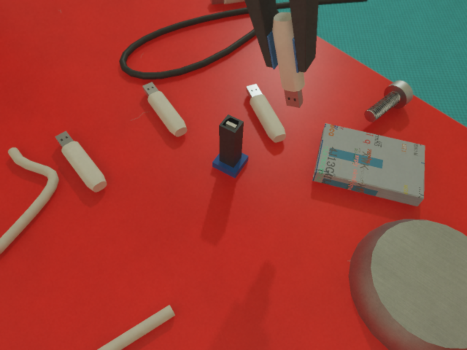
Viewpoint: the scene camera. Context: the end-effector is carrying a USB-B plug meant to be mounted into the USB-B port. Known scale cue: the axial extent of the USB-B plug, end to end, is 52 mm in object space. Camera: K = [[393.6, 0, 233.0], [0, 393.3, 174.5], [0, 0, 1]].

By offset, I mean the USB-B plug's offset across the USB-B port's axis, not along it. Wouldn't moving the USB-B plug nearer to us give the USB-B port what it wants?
Yes
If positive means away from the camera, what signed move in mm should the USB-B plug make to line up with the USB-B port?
-5.9 mm
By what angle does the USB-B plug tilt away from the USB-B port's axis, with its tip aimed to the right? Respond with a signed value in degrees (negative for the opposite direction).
15
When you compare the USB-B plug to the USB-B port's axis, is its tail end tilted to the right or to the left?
Left
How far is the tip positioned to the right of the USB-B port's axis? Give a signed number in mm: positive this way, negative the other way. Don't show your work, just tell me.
35.3
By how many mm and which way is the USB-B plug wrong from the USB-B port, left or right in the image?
35.3 mm right
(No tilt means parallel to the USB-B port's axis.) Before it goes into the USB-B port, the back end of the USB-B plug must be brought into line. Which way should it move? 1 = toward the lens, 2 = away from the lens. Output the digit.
1
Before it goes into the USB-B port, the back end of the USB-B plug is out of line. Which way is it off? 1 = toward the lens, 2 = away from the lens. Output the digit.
2
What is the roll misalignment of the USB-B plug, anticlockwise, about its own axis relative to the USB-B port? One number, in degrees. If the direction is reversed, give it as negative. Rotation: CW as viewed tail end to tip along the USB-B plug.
1
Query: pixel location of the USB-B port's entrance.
(231, 123)
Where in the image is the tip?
(295, 102)
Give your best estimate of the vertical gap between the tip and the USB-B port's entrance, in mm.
16.6
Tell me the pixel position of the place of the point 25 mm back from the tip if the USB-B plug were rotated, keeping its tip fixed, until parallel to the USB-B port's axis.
(303, 67)
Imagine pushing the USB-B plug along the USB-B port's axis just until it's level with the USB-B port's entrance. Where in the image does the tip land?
(291, 122)
